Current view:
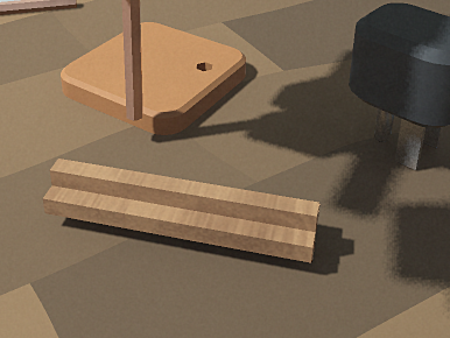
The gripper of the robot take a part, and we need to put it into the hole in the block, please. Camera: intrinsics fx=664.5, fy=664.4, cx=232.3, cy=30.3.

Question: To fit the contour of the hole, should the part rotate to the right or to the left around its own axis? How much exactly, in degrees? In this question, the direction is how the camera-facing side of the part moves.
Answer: Hard to tell from this view: probably between 14 degrees left and 16 degrees right. A closer look or another angle would help.
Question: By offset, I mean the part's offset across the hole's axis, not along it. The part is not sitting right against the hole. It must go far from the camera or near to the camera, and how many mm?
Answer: Far from the camera, by 28 mm.
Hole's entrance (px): x=204, y=66
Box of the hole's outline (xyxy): [196, 62, 212, 71]
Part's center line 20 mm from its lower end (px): x=132, y=55
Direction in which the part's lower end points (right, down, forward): [-0.05, 0.87, 0.49]
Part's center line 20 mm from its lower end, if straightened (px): x=131, y=53
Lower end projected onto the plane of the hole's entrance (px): x=135, y=120
